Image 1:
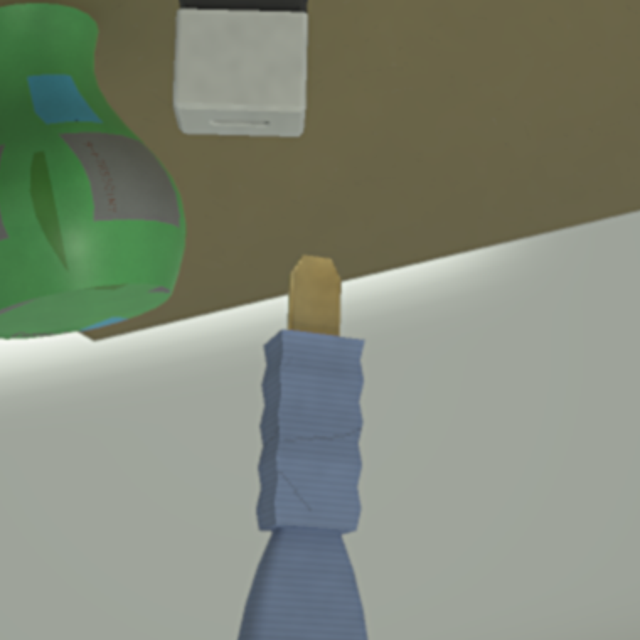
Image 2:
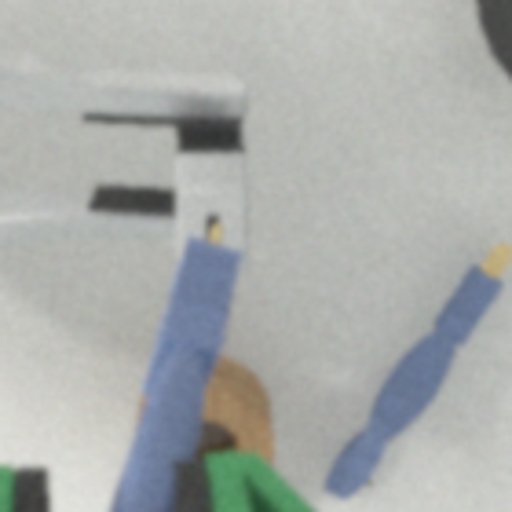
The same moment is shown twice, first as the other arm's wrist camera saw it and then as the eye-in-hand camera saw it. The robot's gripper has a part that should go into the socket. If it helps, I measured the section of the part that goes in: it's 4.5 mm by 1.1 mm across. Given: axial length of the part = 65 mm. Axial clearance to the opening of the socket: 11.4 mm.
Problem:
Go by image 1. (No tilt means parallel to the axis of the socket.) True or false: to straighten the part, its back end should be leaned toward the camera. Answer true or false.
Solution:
false
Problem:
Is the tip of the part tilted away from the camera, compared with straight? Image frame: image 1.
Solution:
Yes
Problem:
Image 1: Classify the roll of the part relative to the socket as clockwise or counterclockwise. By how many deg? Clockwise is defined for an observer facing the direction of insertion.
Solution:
16.6° clockwise
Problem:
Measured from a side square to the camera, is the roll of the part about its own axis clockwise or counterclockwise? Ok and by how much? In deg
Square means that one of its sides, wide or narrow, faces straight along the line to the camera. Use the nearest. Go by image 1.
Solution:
18.3° clockwise
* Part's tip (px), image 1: (316, 258)
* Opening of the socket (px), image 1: (240, 123)
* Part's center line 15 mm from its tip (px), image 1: (310, 435)
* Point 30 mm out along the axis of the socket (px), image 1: (228, 480)
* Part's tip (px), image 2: (215, 234)
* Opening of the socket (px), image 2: (213, 235)
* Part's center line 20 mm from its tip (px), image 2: (185, 355)
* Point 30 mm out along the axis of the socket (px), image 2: (222, 406)
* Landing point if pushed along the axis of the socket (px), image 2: (212, 178)
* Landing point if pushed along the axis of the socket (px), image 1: (319, 125)
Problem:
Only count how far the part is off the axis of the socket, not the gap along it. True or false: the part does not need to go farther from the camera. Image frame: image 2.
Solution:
False
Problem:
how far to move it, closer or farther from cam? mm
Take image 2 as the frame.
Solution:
farther, 6.7 mm
